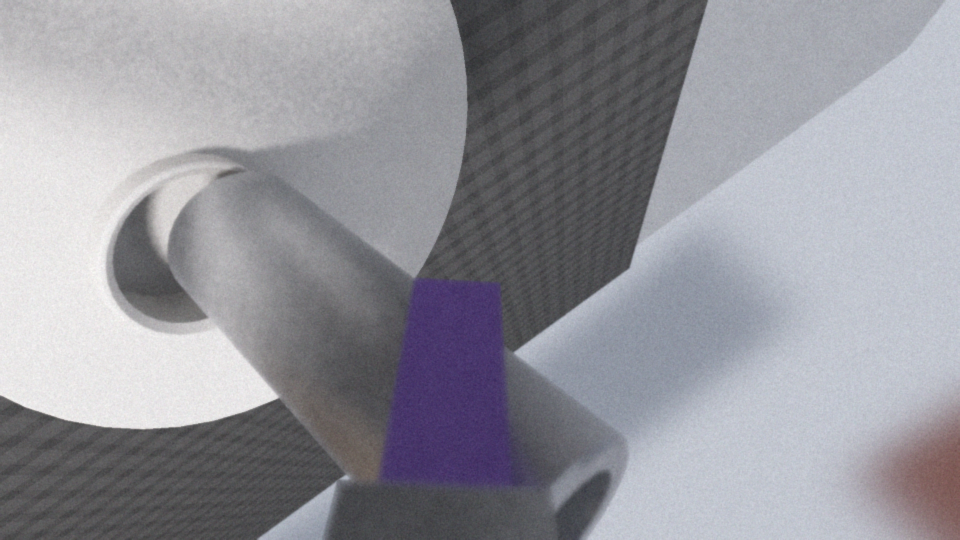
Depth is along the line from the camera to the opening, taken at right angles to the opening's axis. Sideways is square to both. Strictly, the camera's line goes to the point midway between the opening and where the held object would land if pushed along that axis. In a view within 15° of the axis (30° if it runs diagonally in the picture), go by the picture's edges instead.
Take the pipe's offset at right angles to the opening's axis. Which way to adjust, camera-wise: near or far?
Near.
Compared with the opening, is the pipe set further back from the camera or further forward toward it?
Further back
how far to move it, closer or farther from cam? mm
closer, 3 mm
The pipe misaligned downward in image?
No
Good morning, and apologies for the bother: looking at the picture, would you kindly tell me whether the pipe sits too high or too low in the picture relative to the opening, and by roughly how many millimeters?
Too high, by 8 mm
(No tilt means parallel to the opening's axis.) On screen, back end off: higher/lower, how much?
Lower, 5°
